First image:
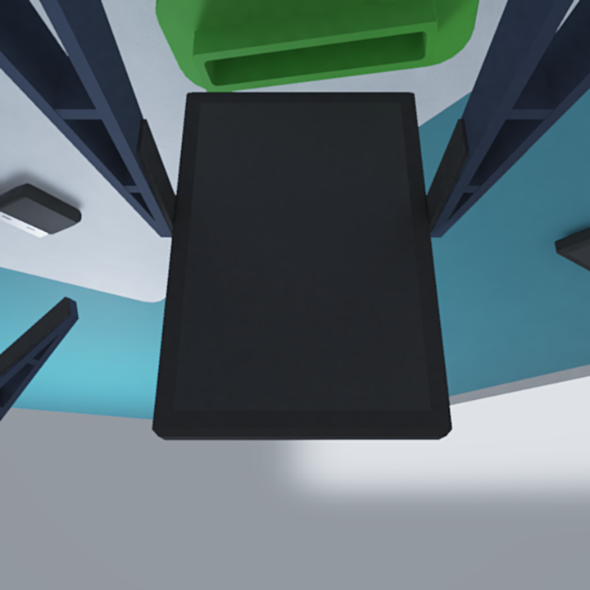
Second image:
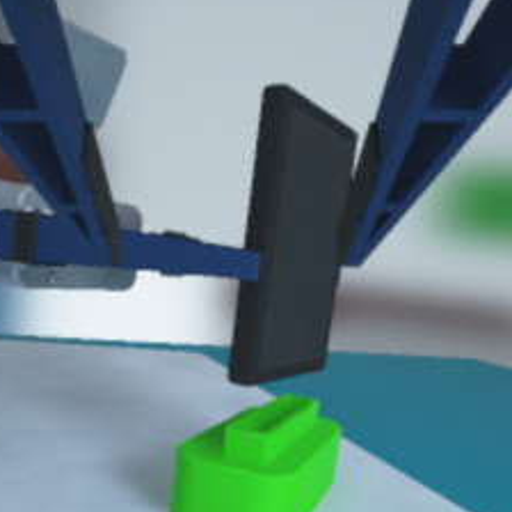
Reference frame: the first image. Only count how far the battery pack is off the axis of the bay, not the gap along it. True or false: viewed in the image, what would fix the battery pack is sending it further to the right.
True
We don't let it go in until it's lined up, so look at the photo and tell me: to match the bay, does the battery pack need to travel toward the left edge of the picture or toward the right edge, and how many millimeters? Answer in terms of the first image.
Toward the right edge, 3.7 mm
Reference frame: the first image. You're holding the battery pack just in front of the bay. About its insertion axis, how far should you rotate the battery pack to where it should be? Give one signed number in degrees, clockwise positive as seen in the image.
-9°
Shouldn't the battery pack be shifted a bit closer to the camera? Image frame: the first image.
Yes
